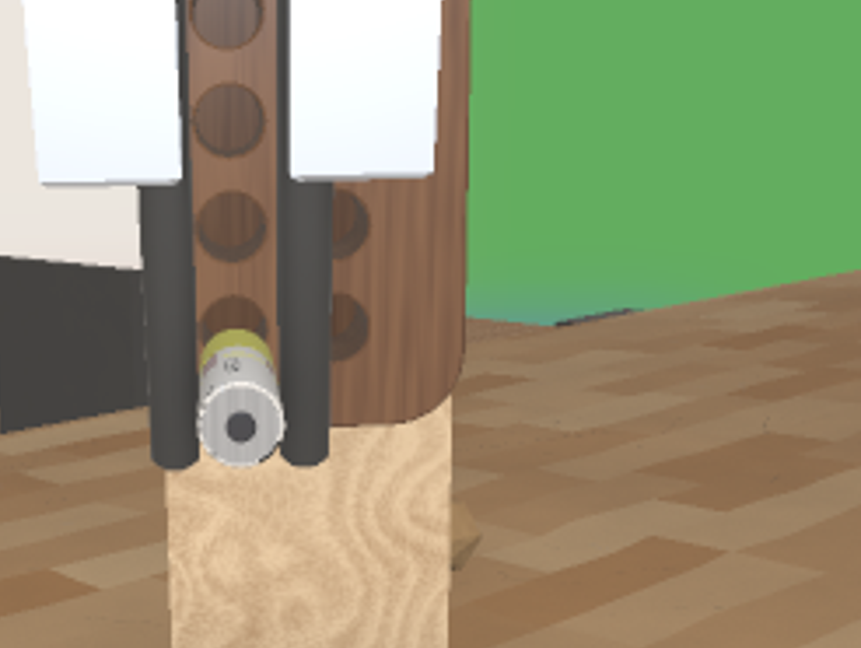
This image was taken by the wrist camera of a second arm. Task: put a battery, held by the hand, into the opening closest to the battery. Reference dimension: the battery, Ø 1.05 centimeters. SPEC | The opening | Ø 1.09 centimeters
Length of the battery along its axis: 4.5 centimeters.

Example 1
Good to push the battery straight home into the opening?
Yes. It's lined up and straight, so push it straight in.
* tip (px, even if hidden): (236, 364)
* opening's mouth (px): (233, 331)
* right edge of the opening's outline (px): (267, 331)
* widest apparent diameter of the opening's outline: 67 px
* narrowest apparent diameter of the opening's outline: 66 px
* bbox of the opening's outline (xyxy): [200, 298, 266, 364]
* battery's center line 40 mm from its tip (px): (240, 419)
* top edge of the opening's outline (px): (233, 298)
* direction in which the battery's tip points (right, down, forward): [0.01, -0.29, 0.96]
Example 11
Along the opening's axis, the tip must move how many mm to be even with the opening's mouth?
Hard to tell from nearly end-on: probably 23 to 51 mm. A look from the side would settle it.
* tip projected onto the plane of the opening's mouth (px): (234, 331)
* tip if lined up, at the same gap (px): (236, 364)
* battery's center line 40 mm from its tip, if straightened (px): (240, 419)
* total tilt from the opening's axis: 0°
